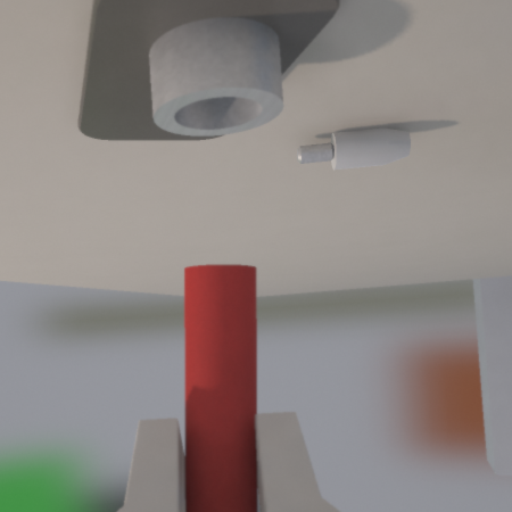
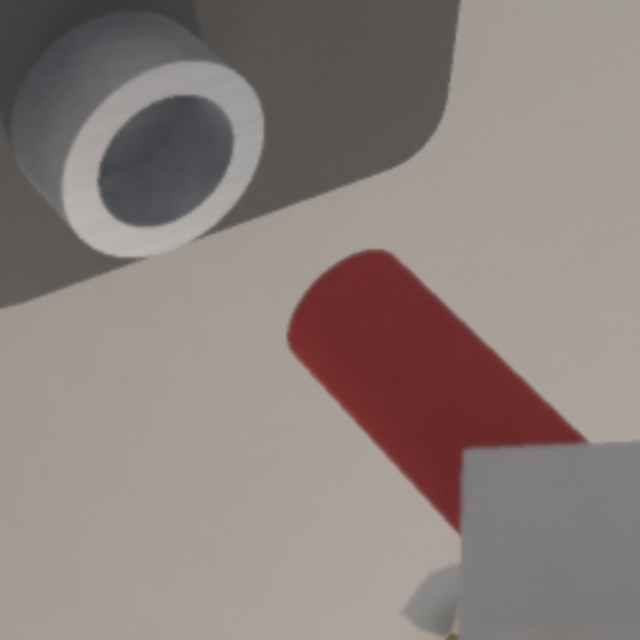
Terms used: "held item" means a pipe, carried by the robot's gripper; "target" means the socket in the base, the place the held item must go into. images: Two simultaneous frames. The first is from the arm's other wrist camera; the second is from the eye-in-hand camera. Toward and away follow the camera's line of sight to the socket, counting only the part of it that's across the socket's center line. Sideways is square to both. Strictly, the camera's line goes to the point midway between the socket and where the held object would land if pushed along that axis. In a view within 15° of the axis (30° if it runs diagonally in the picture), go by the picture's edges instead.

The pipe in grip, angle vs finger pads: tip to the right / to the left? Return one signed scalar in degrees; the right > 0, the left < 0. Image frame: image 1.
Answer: 4
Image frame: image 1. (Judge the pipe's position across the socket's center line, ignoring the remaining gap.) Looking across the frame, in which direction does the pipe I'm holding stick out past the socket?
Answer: To the left.
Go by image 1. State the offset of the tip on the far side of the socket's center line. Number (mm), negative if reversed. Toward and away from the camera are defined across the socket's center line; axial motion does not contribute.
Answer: 3
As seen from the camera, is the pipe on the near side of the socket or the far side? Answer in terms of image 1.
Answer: far
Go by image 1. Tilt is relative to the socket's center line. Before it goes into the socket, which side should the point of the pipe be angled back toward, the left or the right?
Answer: It should be angled back toward the left.
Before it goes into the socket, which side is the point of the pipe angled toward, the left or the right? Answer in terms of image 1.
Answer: It's angled toward the right.
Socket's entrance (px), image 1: [218, 114]
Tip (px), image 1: [220, 268]
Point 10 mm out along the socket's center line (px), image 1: [221, 163]
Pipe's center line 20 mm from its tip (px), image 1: [220, 365]
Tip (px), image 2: [345, 306]
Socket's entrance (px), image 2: [168, 162]
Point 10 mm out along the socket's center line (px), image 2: [213, 207]
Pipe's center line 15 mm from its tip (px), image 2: [435, 397]
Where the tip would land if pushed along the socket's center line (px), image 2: [193, 159]
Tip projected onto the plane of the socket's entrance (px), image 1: [210, 120]
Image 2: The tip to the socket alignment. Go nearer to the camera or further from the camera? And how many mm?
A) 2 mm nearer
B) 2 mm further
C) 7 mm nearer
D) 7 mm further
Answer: A
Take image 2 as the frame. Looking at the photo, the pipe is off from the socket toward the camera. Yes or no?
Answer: No
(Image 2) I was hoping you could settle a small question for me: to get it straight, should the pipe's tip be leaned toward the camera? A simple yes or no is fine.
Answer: No
